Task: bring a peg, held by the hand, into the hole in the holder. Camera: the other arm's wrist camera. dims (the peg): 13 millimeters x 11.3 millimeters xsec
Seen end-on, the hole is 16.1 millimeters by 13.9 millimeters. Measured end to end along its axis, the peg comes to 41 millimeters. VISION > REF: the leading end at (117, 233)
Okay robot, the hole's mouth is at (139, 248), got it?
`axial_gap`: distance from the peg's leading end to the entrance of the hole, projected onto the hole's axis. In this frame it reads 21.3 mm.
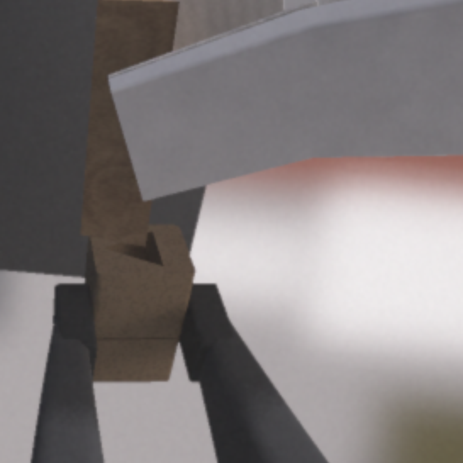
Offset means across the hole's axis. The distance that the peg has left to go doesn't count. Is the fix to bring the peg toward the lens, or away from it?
Away from the lens, 28 mm.

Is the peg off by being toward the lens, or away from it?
Toward the lens, 28 mm.

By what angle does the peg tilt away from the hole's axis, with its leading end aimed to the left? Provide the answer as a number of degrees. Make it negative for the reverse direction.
-1

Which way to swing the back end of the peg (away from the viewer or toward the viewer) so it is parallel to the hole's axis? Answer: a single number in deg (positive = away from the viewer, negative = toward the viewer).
-9

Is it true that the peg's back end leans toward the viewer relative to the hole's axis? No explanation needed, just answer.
no

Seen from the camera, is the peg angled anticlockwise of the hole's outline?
Yes
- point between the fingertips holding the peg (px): (119, 109)
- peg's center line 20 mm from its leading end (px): (128, 131)
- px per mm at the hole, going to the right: 4.0
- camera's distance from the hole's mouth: 15.4 cm
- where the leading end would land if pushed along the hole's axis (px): (107, 314)
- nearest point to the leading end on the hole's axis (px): (152, 171)
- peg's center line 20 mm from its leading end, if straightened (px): (129, 137)
